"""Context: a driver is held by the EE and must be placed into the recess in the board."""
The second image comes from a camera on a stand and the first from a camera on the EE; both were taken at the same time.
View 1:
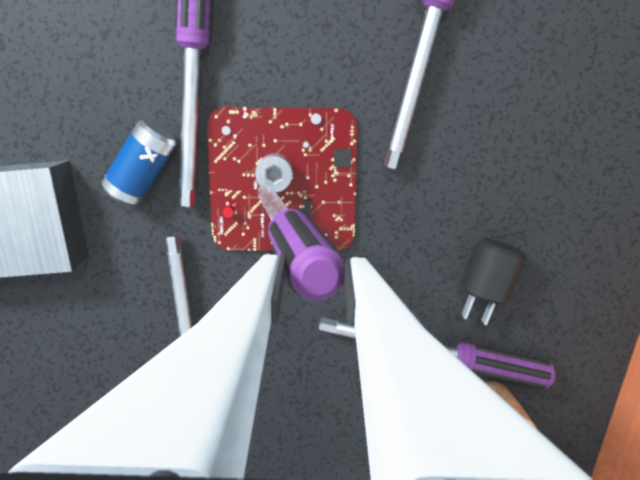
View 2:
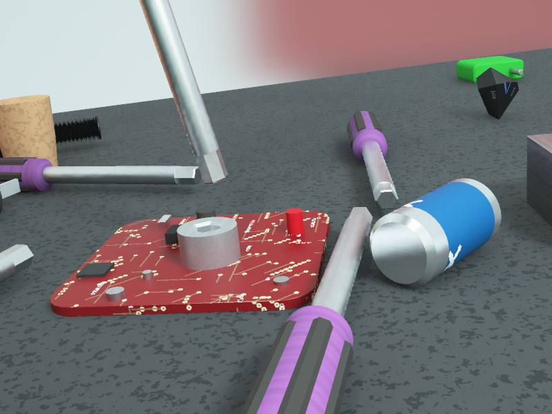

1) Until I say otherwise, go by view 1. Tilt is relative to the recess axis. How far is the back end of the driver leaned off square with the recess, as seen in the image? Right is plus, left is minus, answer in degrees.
12°
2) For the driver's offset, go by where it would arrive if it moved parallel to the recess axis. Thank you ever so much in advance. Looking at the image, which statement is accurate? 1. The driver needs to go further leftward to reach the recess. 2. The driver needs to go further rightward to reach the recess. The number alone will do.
2
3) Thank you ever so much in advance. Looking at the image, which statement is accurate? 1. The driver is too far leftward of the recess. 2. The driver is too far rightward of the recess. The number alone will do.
1
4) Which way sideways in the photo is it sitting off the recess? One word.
left
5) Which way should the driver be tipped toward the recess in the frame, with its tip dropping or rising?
rising
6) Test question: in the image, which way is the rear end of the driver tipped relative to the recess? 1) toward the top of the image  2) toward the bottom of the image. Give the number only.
1
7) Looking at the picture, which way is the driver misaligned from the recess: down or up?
Down
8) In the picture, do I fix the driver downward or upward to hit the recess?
Fix it upward in the picture.
